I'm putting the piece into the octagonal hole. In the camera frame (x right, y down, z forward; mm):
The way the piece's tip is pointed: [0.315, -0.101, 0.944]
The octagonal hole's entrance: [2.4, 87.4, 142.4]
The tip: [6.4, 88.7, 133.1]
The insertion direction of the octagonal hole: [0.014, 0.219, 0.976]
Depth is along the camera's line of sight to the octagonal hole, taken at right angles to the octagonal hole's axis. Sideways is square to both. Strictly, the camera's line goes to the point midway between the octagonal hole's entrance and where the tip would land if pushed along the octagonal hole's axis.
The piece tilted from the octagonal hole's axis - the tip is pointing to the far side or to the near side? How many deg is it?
18° to the near side
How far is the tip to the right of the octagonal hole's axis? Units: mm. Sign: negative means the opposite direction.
4.0
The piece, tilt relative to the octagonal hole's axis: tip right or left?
Right
